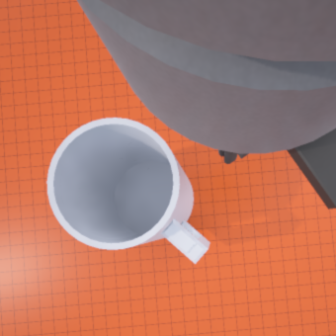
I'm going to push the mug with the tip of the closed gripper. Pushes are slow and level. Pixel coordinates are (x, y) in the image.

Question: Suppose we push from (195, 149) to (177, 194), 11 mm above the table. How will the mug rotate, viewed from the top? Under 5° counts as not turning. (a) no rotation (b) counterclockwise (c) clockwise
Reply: c
